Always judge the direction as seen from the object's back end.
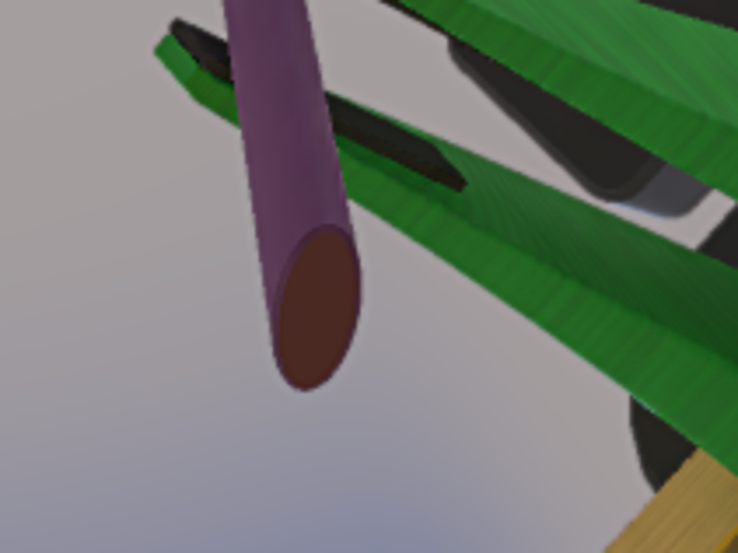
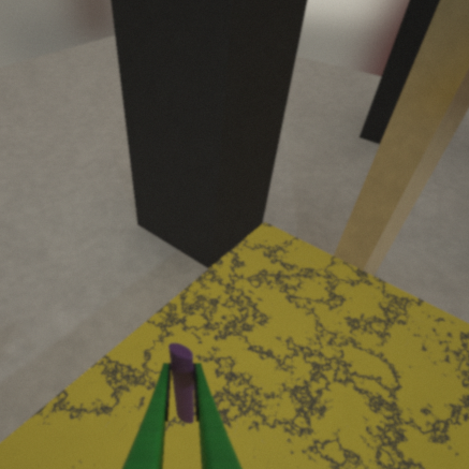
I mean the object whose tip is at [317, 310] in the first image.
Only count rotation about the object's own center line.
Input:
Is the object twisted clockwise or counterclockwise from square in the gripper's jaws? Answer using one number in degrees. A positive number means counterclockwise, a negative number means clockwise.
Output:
-30.5

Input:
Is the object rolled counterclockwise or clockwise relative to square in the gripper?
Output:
Clockwise
